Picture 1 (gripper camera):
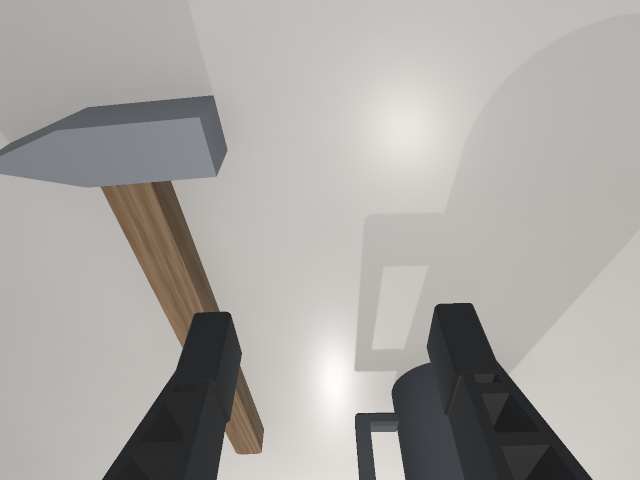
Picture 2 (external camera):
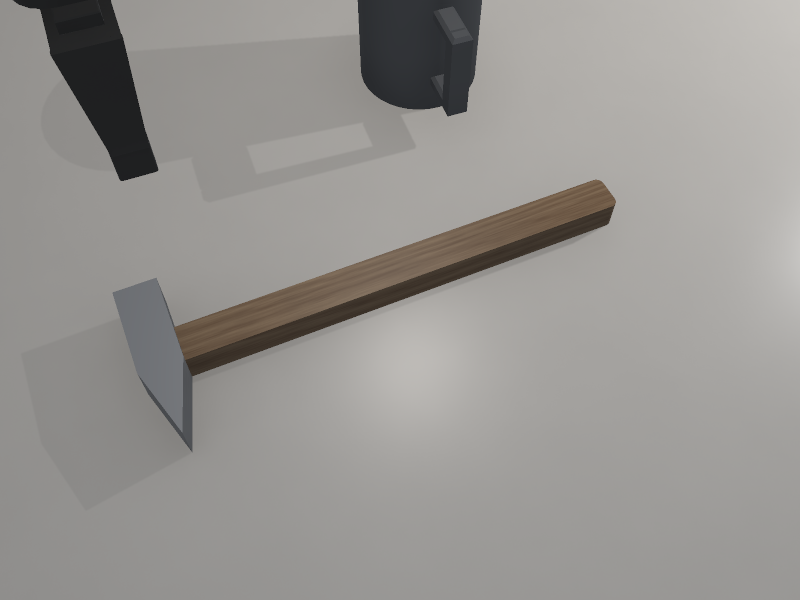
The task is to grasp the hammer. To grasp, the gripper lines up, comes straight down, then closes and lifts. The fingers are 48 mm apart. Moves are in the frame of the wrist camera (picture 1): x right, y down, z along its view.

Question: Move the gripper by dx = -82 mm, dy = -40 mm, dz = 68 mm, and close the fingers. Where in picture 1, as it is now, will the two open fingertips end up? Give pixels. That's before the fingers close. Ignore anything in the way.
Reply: (78, 200) and (189, 195)

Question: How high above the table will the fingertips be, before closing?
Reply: 8 mm

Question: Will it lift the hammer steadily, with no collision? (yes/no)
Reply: yes
